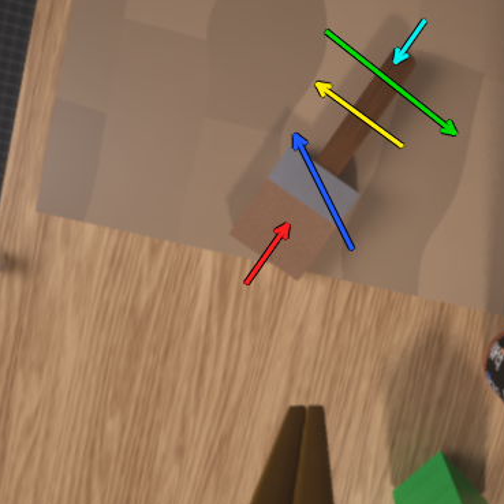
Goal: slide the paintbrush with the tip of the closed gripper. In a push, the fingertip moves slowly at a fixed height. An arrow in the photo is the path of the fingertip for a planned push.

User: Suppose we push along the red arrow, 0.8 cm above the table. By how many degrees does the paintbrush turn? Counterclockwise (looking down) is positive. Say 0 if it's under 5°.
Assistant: 0
